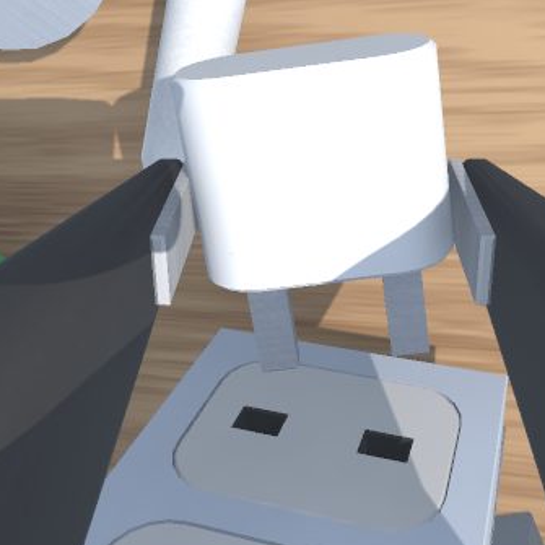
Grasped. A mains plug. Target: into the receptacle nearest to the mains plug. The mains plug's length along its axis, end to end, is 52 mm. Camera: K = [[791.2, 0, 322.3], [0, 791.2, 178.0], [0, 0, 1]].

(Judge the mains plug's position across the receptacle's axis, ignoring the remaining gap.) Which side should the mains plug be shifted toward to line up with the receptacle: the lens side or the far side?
the lens side
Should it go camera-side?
Yes.
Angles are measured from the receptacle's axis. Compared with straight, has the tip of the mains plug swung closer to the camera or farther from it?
closer
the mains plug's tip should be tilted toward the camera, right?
no
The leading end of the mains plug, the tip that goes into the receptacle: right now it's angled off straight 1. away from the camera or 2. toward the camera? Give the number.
2
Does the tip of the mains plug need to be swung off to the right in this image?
No.
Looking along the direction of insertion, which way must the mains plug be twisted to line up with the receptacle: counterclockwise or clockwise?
clockwise
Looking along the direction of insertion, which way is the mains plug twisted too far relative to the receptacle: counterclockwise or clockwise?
counterclockwise
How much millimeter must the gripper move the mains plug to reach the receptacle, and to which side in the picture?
4.0 mm to the left
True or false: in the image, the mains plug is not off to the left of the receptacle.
True
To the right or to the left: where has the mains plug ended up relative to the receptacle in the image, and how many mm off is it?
To the right, 4.0 mm
